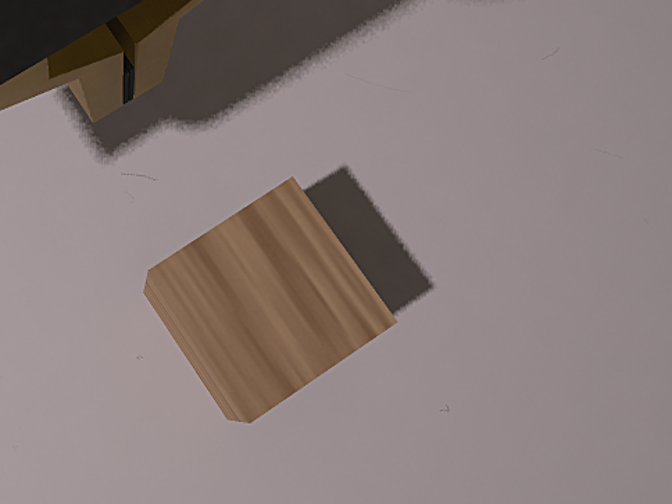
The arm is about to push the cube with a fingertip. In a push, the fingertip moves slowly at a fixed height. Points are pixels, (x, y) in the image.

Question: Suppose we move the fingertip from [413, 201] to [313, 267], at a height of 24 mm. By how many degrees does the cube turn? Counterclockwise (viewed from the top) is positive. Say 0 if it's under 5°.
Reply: 0
